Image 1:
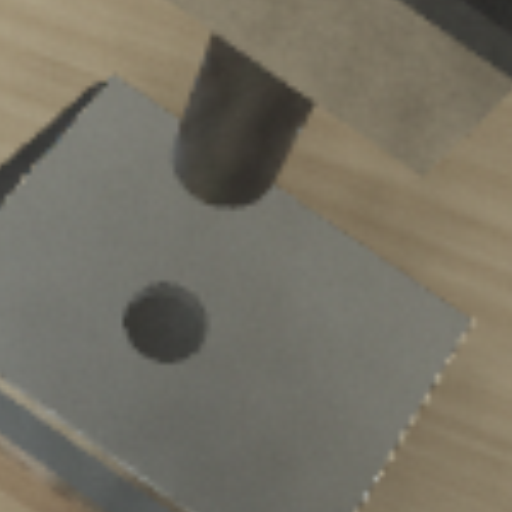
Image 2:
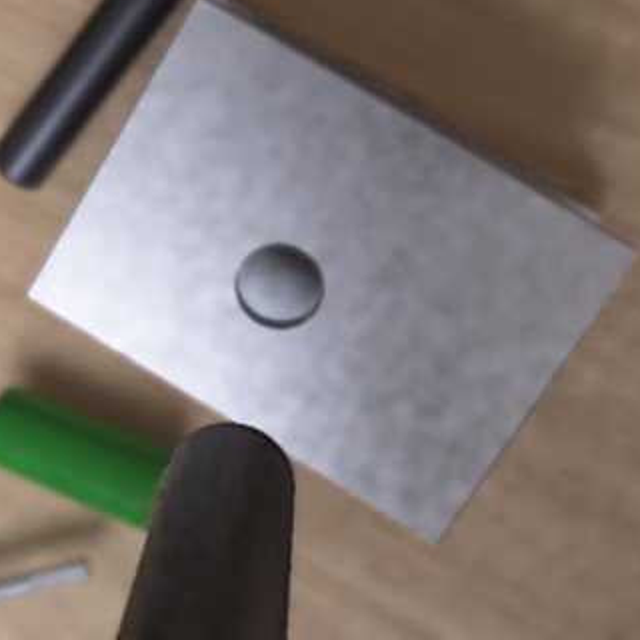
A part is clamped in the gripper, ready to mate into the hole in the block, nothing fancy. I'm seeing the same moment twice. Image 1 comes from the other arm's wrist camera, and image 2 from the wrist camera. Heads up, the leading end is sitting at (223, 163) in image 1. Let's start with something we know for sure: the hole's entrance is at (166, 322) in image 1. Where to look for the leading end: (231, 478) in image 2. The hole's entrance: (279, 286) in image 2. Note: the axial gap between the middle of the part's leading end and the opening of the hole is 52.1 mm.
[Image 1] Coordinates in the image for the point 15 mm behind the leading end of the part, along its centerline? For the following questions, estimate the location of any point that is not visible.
(255, 89)
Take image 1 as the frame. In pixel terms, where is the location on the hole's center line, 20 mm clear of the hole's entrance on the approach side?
(190, 263)
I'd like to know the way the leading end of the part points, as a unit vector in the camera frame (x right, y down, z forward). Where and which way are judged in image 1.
[-0.23, 0.46, 0.85]
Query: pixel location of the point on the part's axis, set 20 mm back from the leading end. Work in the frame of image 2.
(209, 600)
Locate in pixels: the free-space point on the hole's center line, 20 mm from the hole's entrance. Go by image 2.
(271, 333)
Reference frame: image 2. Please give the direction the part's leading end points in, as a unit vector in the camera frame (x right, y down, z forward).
[0.16, -0.16, 0.97]
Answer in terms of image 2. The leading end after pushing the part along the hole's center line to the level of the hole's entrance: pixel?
(264, 309)
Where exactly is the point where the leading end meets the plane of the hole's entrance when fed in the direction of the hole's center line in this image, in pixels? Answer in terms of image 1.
(150, 342)
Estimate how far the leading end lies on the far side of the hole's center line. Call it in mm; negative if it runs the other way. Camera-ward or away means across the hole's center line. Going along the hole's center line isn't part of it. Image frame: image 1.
-3.2
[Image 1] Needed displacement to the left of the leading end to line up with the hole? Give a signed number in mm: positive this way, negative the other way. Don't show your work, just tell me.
-0.8
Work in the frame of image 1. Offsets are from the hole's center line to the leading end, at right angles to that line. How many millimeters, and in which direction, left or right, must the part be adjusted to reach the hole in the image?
0.8 mm, right
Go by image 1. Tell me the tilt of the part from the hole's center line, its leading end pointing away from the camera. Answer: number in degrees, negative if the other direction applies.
0
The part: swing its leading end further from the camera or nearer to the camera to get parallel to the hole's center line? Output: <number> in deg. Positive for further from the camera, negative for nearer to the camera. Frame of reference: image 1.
0
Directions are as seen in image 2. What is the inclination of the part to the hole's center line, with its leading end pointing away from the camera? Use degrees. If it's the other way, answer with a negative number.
0
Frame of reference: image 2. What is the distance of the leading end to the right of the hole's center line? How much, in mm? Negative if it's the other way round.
-1.2
